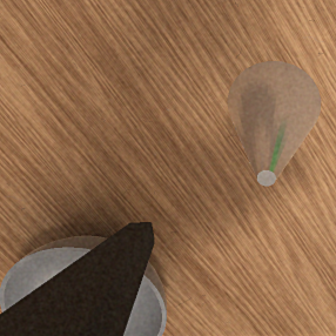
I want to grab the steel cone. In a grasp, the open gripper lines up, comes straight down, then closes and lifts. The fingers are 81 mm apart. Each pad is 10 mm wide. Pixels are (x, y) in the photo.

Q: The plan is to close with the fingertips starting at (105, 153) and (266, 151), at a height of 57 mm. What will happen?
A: A finger hits the steel cone on the way in.
